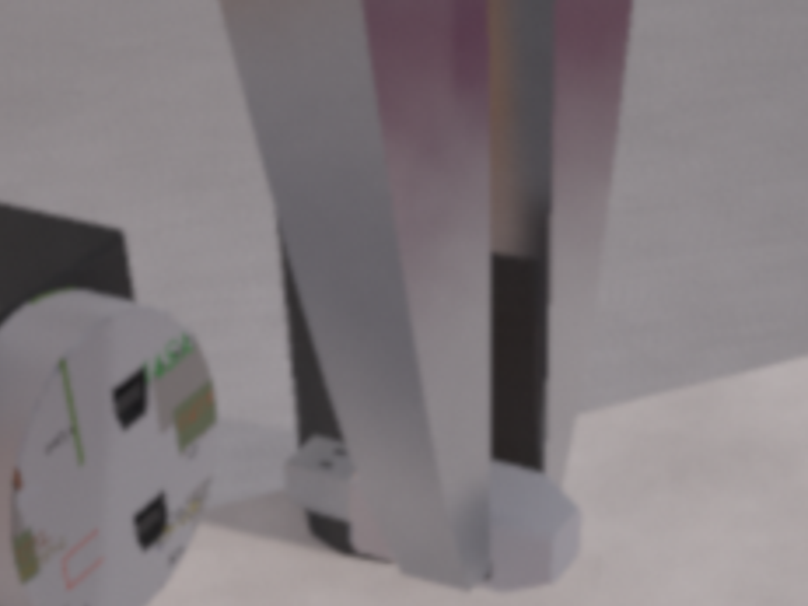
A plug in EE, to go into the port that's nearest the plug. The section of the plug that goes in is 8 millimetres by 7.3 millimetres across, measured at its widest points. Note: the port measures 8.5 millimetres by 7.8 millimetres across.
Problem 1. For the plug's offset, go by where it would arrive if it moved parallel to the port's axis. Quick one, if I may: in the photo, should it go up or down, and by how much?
Up, 3.5 mm
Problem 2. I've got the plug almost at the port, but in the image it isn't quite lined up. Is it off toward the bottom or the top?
bottom
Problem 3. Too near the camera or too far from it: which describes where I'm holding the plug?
Too near the camera.
